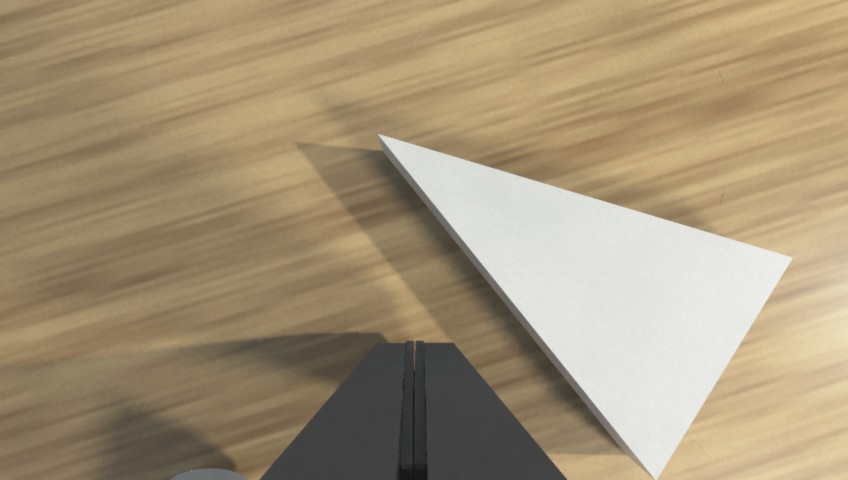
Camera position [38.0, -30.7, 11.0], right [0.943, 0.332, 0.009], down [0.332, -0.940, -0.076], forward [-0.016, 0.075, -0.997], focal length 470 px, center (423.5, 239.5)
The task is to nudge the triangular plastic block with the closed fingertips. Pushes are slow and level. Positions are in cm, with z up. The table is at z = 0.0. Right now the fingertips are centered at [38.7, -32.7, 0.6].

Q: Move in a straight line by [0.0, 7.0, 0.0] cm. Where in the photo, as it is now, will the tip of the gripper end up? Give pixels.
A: [519, 80]

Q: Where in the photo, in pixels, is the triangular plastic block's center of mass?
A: [595, 286]

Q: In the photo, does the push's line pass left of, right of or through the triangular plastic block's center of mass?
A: Left of it

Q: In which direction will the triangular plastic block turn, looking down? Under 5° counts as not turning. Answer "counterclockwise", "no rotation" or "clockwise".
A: clockwise
